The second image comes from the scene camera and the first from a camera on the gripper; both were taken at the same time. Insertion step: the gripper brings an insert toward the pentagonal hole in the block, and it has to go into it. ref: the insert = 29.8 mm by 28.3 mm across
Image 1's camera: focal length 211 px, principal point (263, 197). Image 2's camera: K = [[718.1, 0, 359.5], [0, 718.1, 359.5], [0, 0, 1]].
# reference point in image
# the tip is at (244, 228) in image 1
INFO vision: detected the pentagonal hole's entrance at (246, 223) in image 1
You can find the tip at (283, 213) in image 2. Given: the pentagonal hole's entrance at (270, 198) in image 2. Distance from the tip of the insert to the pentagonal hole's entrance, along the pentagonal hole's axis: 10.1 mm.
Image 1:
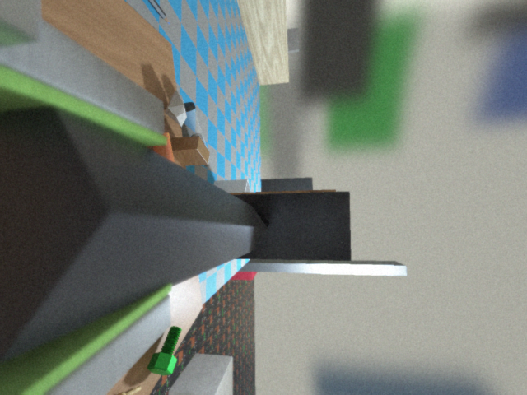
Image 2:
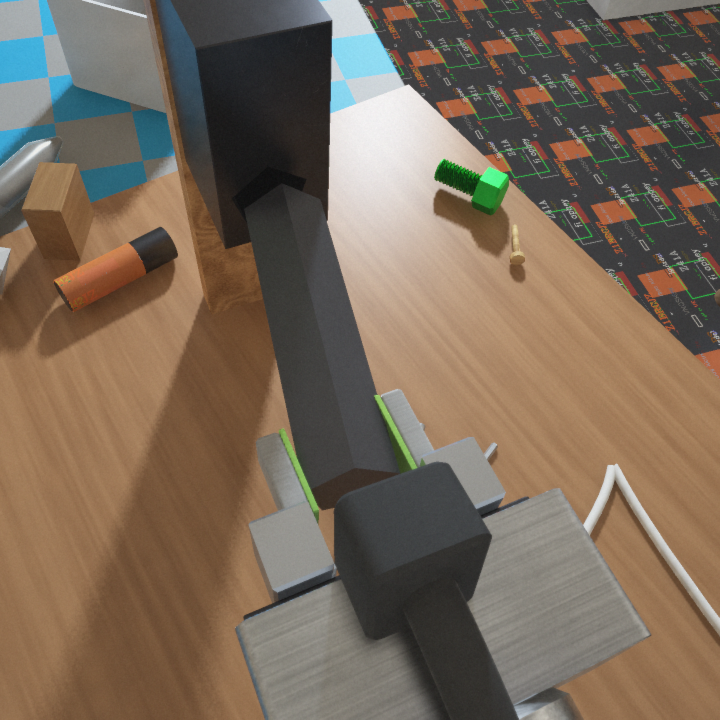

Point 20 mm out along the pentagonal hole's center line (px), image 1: (239, 228)
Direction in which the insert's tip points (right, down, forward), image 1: [0.16, 0.16, 0.98]
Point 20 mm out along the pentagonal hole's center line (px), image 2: (288, 232)
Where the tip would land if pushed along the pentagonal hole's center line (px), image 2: (274, 196)
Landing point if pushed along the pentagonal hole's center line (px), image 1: (247, 225)

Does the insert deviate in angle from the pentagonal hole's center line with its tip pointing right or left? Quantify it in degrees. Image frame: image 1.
Right, 1°

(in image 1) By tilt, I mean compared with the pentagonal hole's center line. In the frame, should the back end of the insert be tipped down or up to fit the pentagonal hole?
down

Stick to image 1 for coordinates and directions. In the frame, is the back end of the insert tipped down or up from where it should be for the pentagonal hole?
up

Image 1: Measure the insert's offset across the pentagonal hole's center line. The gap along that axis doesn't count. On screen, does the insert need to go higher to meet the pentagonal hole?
Yes

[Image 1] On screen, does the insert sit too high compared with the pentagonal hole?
No
